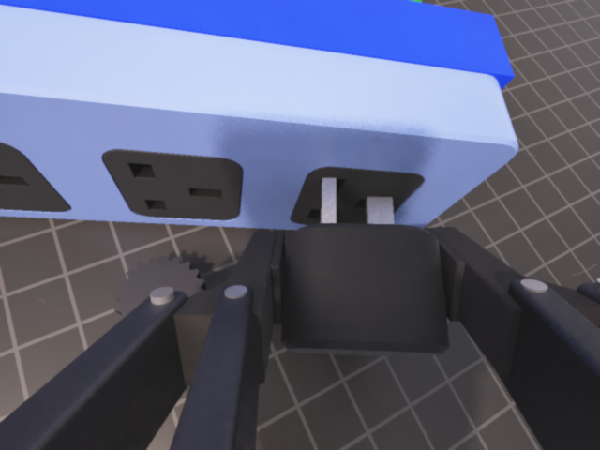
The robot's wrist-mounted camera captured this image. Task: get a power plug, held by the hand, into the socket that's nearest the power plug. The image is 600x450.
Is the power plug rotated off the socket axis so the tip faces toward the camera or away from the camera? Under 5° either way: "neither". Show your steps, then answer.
If it were straight, the power plug would be seen about 63° from end-on
It's seen about 64° from end-on
Its tail end leans 64 - 63 = 1° away from the camera, so its tip points toward the camera
Answer: neither
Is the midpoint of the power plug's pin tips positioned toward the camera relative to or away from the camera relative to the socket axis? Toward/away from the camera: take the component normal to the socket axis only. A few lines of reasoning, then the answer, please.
Tip at (356, 198), socket at (350, 202)
Gap along the axis ≈ 1.2 mm
Pushed straight in, it lands at (355, 194)
Its miss has a component of 7.5 px toward the camera
Scale that way ≈ 1.33 px/mm
Offset = 7.5 / 1.33 = 5.6 mm
Answer: Toward
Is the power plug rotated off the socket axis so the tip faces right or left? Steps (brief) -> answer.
Tip at (356, 198)
30 mm back along its center line: (358, 288)
If it were straight, that would be at (365, 287)
The difference has a component of 7.1 px left
At about 3.38 px/mm, that's 7.1 / 3.38 = 2.1 mm
Its tail end leans asin(2.1 / 30) = 4° that way, so its tip points right
Answer: Right
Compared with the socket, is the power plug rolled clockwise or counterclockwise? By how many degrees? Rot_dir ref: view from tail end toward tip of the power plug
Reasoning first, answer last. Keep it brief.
Across its tip, its midline runs from (321, 197) to (391, 198)
Matched to the socket, that would run from (322, 194) to (388, 202)
So it's rolled about 13° counterclockwise
Answer: Counterclockwise, 13°
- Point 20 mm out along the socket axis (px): (355, 257)
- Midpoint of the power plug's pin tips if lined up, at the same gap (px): (351, 206)
